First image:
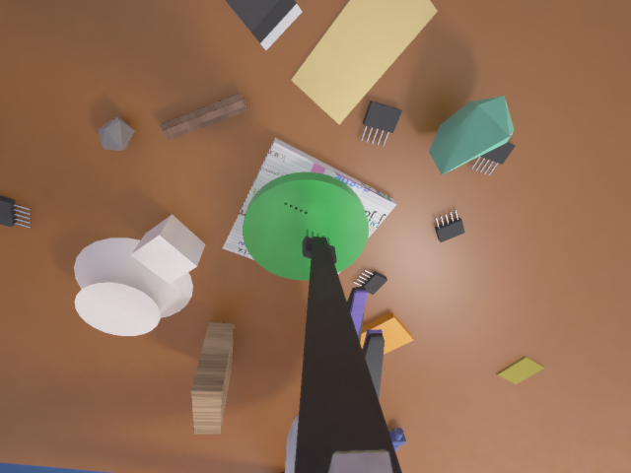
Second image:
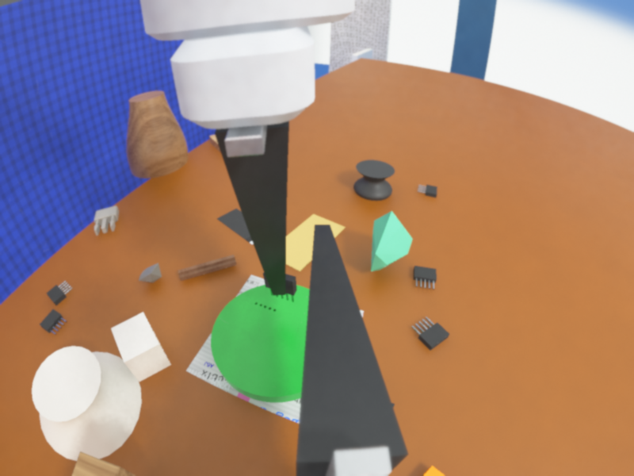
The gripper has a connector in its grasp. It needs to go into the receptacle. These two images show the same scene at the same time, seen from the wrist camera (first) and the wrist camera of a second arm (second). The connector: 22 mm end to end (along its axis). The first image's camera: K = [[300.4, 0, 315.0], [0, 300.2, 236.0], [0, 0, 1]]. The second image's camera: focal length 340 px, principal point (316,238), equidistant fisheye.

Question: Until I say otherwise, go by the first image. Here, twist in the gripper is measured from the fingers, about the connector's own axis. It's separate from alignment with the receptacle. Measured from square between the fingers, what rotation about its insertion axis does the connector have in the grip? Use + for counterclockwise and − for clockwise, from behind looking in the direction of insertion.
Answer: -25°

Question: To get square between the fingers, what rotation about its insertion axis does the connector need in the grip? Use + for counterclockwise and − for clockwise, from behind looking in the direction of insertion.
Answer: 25°

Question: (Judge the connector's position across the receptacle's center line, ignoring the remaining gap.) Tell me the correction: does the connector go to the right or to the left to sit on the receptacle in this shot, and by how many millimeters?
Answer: To the left, 13 millimeters

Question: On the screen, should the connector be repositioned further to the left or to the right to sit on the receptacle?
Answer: It should be repositioned further to the left.

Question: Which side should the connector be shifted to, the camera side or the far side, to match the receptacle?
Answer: The camera side, 7 mm.

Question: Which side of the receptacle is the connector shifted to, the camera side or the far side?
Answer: The far side, 7 mm.
